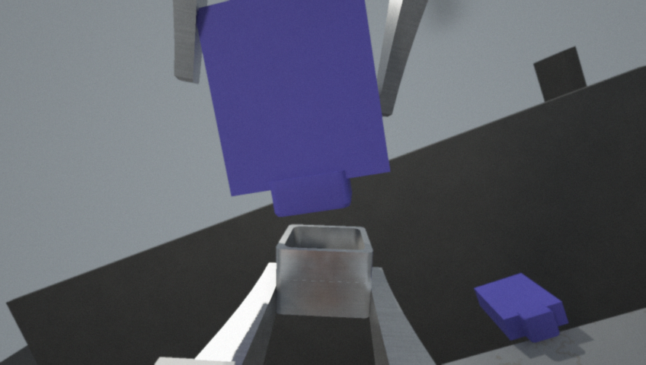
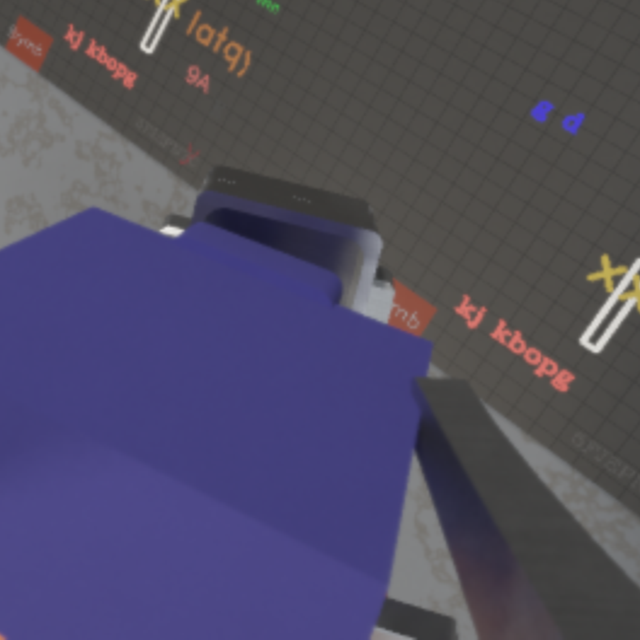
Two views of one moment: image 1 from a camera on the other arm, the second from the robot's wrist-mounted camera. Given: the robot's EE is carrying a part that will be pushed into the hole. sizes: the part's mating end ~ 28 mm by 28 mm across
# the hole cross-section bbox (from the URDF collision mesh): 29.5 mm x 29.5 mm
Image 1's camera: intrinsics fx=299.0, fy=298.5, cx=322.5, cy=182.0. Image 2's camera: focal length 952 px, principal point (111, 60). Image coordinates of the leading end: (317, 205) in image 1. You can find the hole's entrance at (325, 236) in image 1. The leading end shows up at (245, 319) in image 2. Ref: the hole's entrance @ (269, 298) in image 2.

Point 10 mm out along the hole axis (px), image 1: (326, 212)
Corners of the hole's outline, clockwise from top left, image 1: (294, 225), (359, 228), (366, 250), (282, 247)
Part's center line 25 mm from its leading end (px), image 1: (306, 142)
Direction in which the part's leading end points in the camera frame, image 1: [0.17, 0.98, 0.09]
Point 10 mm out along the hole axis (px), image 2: (267, 317)
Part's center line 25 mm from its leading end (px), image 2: (205, 368)
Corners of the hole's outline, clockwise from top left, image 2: (208, 203), (368, 243), (330, 394), (175, 350)
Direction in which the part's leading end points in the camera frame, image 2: [0.37, -0.04, 0.93]
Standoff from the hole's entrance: 13 mm
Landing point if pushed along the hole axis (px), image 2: (249, 294)
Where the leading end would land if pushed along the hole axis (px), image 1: (316, 236)

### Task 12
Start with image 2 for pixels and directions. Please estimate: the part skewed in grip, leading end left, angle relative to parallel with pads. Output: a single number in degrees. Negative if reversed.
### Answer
-18

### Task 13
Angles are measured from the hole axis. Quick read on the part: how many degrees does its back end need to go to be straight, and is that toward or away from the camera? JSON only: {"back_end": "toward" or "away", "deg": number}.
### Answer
{"back_end": "away", "deg": 2}

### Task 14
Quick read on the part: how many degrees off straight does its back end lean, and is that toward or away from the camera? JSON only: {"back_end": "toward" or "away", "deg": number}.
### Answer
{"back_end": "toward", "deg": 2}

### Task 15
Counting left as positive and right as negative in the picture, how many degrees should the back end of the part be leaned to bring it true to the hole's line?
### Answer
-11°

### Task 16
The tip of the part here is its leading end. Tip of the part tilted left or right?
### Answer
Right

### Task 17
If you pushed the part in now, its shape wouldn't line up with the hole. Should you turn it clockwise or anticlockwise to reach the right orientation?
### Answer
Turn it anticlockwise.

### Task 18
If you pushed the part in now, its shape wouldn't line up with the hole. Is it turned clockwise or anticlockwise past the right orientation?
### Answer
It's turned clockwise past it.

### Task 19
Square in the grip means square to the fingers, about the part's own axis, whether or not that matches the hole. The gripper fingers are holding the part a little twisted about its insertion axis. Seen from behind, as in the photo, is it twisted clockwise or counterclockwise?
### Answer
Clockwise
